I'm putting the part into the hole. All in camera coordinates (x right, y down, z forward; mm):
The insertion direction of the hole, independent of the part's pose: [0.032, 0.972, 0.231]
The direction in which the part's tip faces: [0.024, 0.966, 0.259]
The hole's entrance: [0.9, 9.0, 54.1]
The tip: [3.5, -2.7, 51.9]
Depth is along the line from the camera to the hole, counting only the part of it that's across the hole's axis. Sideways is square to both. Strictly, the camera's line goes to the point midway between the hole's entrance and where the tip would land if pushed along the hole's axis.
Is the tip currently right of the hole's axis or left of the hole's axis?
right
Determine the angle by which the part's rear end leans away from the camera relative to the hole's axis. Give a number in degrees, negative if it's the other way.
-1.7
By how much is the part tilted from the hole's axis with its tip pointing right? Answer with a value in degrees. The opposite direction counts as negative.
-0.5
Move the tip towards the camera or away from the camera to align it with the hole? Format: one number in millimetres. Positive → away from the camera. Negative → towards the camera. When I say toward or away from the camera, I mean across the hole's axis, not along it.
-1
